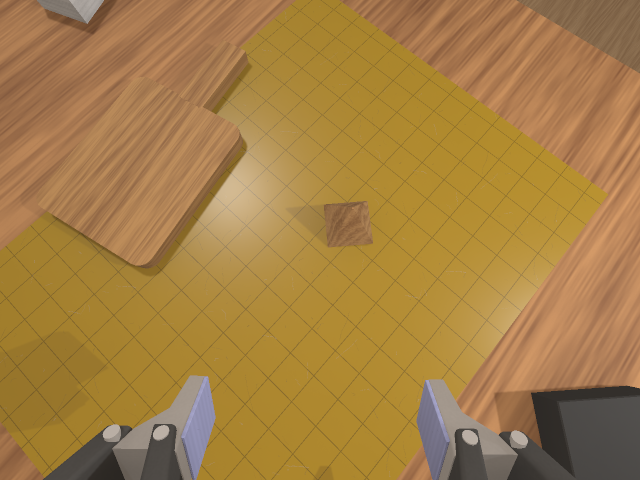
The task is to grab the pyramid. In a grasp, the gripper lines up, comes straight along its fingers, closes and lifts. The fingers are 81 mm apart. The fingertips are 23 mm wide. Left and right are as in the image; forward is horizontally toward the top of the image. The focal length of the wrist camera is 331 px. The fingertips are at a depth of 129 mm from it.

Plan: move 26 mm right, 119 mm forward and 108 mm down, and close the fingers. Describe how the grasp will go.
It's held firmly, and lifts cleanly.

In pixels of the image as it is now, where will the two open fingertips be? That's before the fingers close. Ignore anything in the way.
(299, 205) and (401, 207)

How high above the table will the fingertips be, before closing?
26 mm

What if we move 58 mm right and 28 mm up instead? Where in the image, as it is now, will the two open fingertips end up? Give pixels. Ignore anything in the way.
(372, 416) and (634, 420)

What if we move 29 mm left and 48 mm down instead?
(184, 377) and (337, 380)
